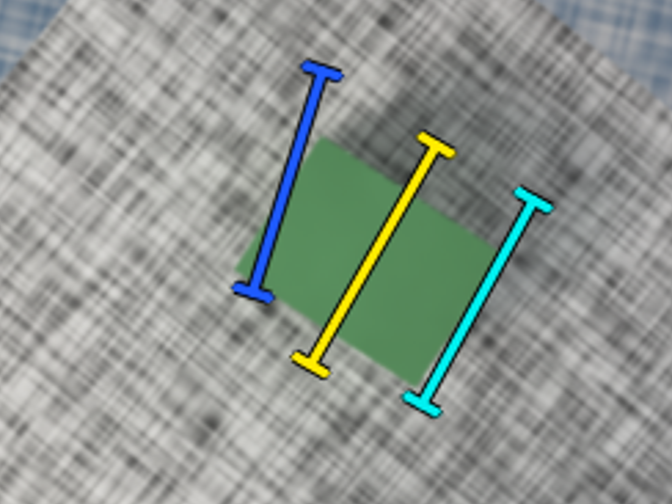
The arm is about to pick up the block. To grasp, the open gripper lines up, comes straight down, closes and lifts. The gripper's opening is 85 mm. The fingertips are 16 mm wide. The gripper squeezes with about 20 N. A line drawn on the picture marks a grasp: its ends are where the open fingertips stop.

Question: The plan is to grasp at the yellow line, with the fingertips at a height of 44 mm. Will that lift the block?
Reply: Yes
